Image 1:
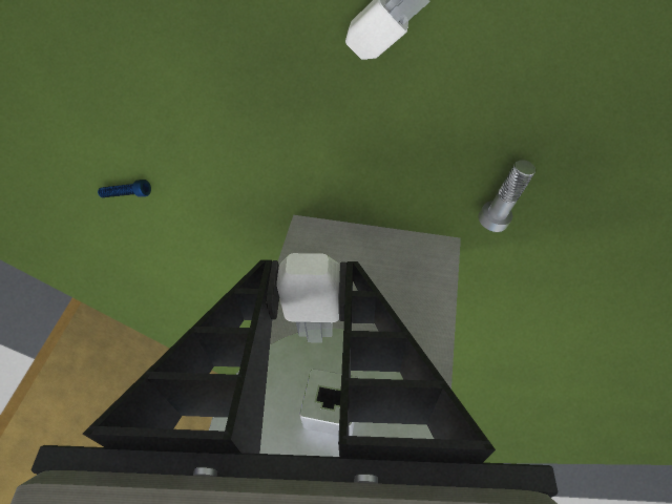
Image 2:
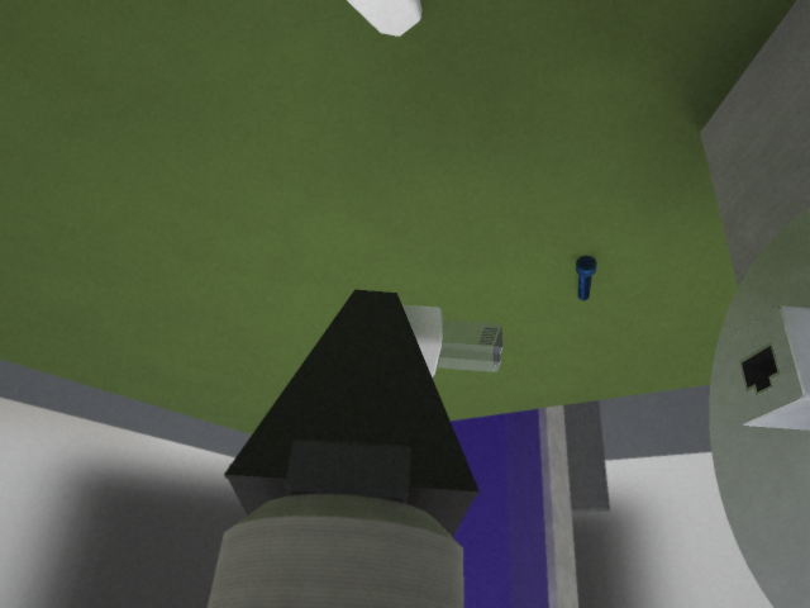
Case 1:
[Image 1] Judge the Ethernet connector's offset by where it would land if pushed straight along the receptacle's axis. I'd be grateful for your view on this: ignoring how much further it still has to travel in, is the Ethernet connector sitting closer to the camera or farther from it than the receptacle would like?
farther
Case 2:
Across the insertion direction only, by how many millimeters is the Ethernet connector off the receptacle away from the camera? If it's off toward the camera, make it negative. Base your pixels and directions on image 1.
+1.9 mm
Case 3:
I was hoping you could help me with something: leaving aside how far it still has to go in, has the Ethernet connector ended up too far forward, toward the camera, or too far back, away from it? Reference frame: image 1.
back
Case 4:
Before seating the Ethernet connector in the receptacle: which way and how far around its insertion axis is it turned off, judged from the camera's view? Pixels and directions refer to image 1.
counterclockwise 9°
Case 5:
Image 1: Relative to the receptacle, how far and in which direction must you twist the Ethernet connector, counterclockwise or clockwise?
Twist it 9° clockwise.
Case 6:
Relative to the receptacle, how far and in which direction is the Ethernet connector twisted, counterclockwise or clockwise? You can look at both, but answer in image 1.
It's twisted 9° counterclockwise.
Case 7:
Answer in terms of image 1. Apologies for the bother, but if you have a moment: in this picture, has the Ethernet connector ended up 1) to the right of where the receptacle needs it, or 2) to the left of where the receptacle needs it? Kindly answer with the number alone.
2
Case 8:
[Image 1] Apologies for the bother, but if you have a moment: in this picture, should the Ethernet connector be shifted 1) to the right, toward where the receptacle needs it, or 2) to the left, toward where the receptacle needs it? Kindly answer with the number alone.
1
